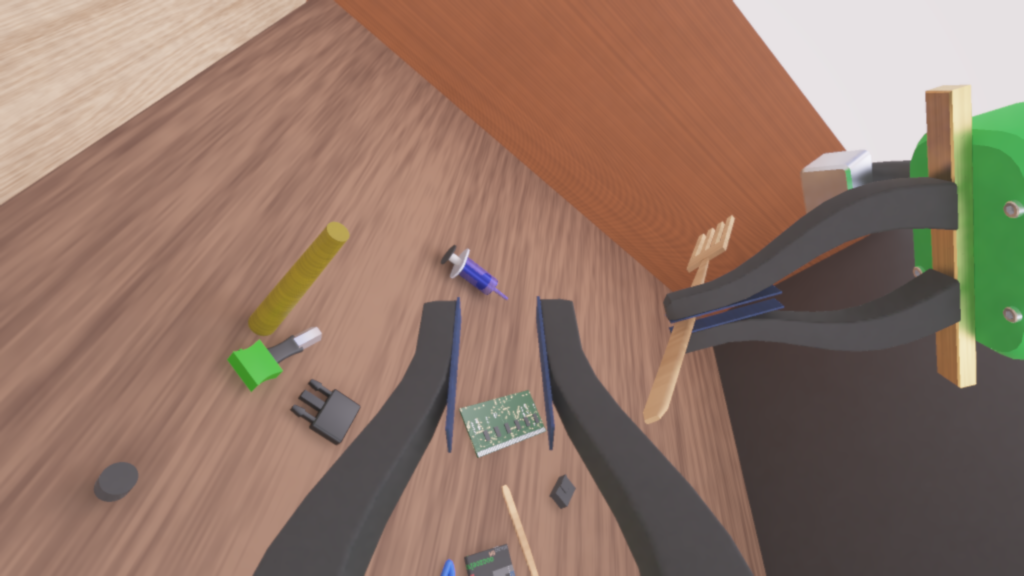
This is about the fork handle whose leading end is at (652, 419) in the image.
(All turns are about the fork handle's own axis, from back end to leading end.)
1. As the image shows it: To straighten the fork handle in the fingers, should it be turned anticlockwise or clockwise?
clockwise
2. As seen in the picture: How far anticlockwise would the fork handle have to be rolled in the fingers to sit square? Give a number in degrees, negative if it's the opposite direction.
-26
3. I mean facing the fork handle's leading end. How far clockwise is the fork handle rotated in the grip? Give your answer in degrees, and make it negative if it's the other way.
-26
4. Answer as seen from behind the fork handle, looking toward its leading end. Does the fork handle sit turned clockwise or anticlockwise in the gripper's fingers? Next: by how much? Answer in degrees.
26° clockwise
